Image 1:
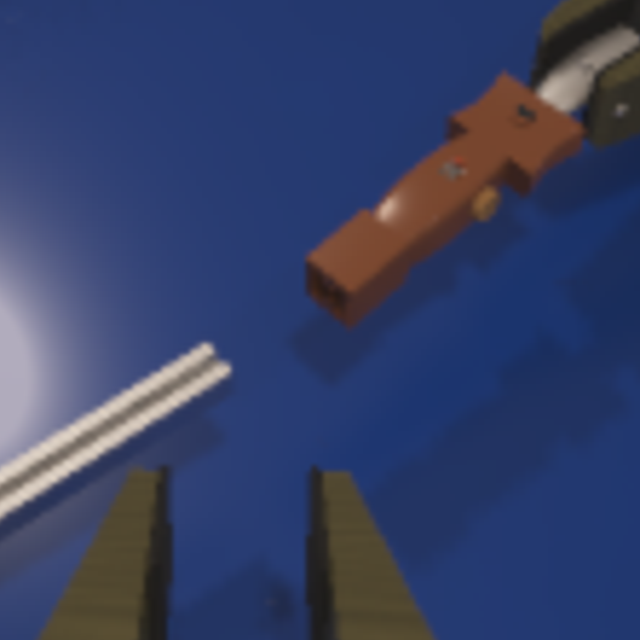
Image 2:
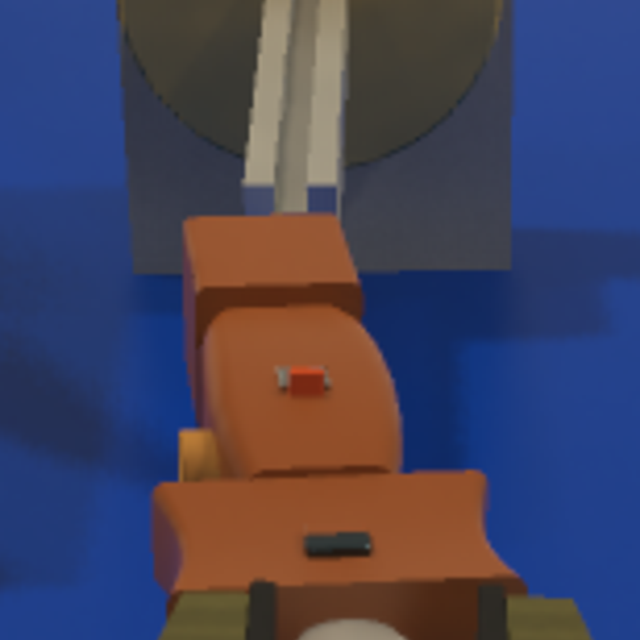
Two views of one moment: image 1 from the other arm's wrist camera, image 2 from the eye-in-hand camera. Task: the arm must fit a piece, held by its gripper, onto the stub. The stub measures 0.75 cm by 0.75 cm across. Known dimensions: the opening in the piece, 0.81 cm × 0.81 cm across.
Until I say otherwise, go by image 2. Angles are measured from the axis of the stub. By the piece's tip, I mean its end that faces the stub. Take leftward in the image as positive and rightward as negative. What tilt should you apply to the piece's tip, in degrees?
-6.8°

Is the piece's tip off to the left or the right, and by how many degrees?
The left, 6.8°

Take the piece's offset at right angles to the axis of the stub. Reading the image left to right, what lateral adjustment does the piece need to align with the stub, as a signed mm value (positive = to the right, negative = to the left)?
+2 mm

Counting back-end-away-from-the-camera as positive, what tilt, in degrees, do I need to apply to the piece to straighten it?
4.2 degrees

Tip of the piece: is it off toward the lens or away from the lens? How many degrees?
Away from the lens, 4.2°

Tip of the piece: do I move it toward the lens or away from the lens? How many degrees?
Toward the lens, 4.2°

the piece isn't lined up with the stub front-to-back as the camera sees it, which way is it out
forward, toward the camera

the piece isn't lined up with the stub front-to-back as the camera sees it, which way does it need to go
back, away from the camera
